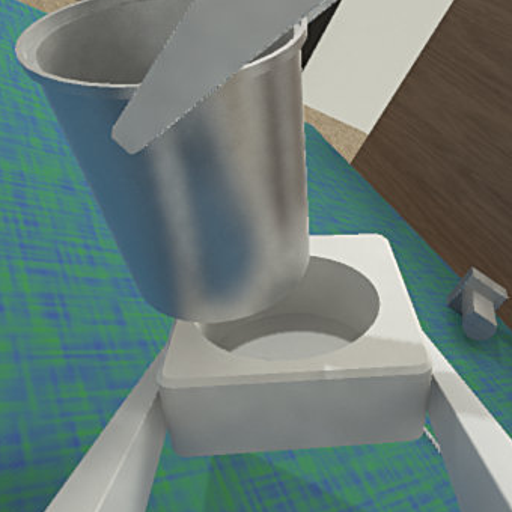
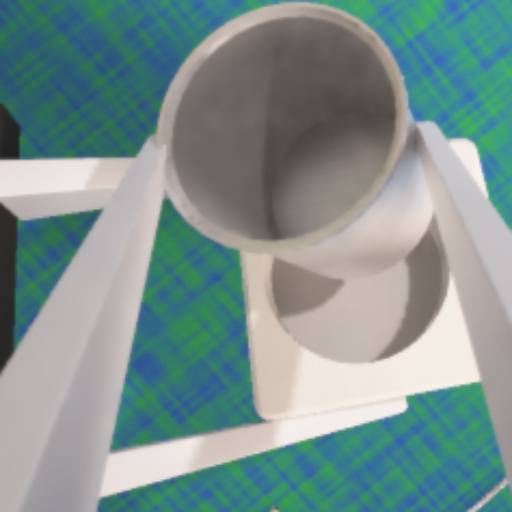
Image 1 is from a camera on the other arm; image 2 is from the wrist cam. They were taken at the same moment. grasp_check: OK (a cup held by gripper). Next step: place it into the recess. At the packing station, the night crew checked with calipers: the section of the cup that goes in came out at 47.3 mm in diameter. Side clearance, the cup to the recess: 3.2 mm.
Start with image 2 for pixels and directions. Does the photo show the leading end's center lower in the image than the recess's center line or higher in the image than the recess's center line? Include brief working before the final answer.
Leading end at [351, 190], recess at [356, 261]
Gap along the axis ≈ 14.3 mm
Pushed straight in, it lands at [351, 202]
Its miss has a component of 59.3 px toward the top of the picture
Scale that way ≈ 3.51 px/mm
Offset = 59.3 / 3.51 = 16.9 mm
Final answer: Higher
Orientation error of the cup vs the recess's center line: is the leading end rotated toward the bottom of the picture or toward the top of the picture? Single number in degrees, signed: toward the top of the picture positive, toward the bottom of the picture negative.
-1
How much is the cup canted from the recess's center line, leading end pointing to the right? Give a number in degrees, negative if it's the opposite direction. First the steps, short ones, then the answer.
Leading end at [351, 190]
50 mm back along its center line: [294, 134]
If it were straight, that would be at [349, 135]
The difference has a component of 55.7 px to the left
At about 4.67 px/mm, that's 55.7 / 4.67 = 11.9 mm
Its back end leans asin(11.9 / 50) = 14° that way, so its leading end points to the right
Final answer: 14
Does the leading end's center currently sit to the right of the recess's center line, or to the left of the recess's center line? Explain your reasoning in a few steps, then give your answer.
Leading end at [351, 190], recess at [356, 261]
Gap along the axis ≈ 14.3 mm
Pushed straight in, it lands at [351, 202]
Its miss has a component of 5.8 px to the left
Scale that way ≈ 3.46 px/mm
Offset = 5.8 / 3.46 = 1.7 mm
Final answer: Left
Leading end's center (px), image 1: [223, 256]
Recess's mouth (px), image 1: [287, 299]
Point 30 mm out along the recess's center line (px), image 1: [283, 204]
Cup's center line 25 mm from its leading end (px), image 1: [205, 180]
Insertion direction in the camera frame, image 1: [-0.02, 0.86, 0.51]
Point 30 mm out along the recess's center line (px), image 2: [356, 243]
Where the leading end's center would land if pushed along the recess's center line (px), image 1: [228, 299]
